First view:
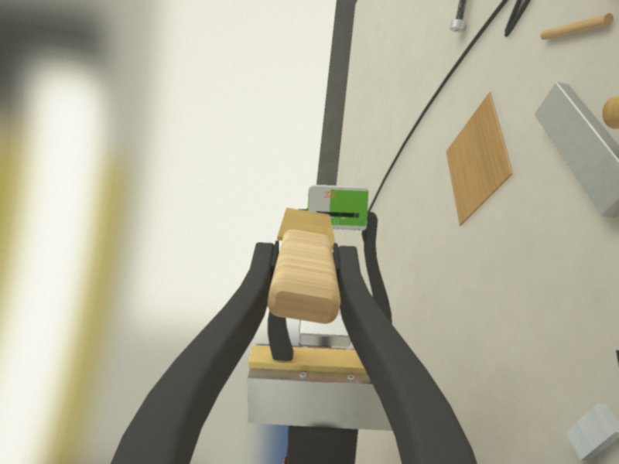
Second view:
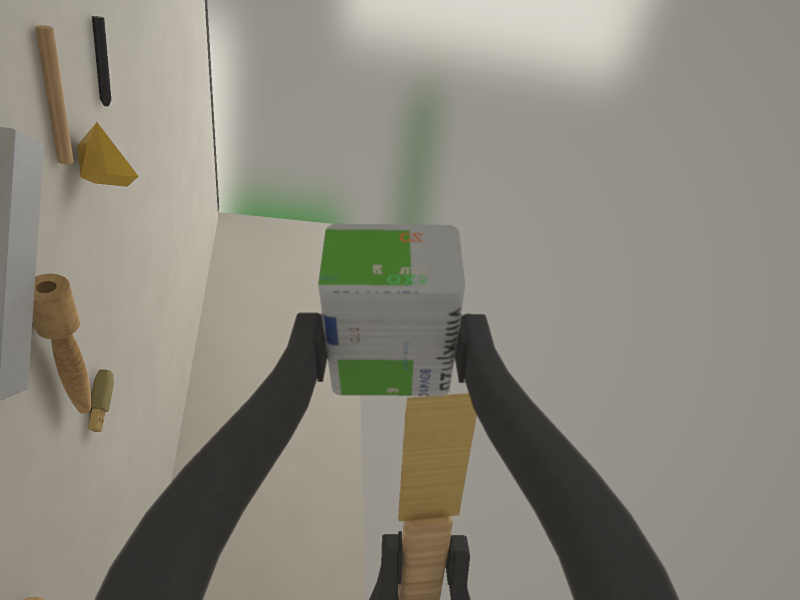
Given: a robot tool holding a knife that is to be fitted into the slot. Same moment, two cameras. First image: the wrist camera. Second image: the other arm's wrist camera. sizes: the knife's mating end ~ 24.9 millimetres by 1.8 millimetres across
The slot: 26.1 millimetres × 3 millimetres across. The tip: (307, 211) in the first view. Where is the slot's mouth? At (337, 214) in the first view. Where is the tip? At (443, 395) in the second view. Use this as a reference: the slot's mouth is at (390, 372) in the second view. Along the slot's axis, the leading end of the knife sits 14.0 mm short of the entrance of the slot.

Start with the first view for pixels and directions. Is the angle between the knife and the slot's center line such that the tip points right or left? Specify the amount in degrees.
1 degree left
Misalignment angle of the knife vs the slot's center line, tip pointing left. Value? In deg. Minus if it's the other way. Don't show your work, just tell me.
1
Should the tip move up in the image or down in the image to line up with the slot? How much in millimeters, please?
1.6 mm down
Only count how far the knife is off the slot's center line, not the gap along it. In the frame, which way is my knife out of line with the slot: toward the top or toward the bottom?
top
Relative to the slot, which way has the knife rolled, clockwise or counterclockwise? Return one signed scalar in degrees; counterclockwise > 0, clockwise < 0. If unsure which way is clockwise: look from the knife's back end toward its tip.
-8
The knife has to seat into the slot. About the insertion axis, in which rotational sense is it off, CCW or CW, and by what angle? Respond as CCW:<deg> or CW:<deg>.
CW:8
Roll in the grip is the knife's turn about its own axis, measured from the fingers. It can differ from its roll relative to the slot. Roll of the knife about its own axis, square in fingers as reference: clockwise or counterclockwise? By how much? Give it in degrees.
8 degrees clockwise
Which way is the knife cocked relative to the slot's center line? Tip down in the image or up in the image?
up
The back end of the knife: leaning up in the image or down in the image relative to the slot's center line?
down
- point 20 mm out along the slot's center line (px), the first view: (339, 214)
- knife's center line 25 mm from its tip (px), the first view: (307, 220)
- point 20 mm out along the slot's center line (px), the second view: (390, 407)
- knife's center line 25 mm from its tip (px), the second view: (437, 445)
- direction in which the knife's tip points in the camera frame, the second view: [0.04, -0.81, -0.59]
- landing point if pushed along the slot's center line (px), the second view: (446, 371)
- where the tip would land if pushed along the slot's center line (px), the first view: (308, 211)
